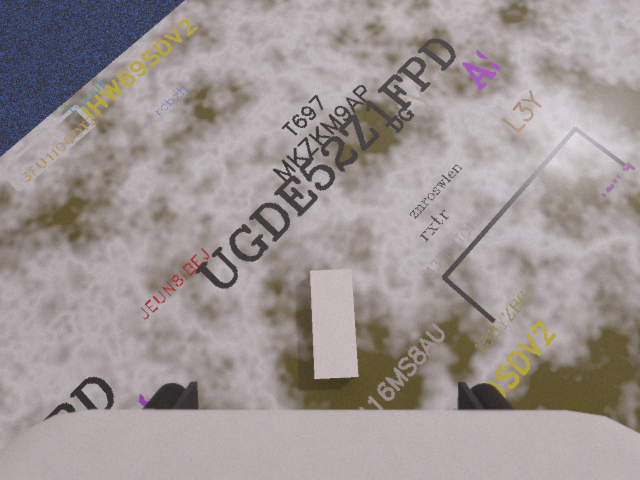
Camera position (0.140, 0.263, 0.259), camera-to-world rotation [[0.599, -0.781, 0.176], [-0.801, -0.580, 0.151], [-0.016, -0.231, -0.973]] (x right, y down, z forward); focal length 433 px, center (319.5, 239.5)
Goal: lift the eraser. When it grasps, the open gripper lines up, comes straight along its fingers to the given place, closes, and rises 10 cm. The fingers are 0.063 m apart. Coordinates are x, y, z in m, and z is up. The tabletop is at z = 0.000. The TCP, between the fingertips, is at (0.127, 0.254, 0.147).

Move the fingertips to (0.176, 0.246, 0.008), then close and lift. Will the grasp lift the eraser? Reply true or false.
false

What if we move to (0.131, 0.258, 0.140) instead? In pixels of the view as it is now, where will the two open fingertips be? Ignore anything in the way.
(202, 383) and (443, 383)

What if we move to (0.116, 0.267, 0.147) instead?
(126, 414) and (384, 414)

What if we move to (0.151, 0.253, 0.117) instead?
(275, 333) and (472, 333)

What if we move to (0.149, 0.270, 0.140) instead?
(211, 302) and (441, 301)

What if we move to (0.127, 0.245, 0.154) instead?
(221, 440) and (500, 440)

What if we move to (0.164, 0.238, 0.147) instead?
(341, 326) and (590, 326)

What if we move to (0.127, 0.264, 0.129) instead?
(190, 377) and (407, 377)
